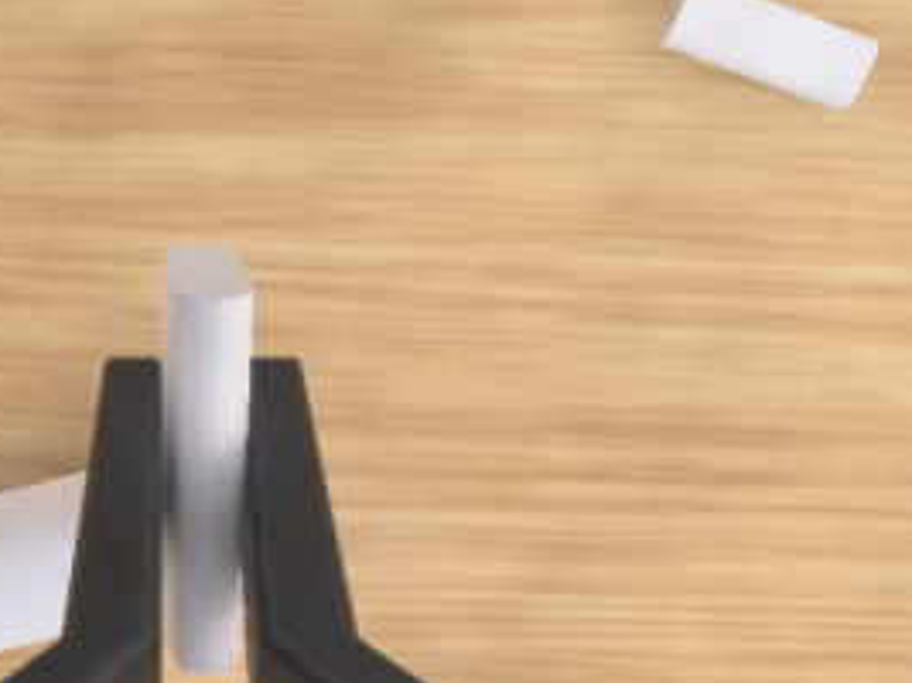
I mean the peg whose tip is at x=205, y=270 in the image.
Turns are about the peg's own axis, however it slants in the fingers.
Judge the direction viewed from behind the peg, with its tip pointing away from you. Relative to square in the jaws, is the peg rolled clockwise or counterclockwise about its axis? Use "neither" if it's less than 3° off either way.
clockwise
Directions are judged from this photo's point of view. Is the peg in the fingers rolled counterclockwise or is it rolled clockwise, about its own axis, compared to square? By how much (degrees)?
9° counterclockwise
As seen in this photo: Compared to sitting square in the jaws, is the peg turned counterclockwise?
yes
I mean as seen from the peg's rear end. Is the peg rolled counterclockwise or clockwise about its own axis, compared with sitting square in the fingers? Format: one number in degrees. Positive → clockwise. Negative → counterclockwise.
9
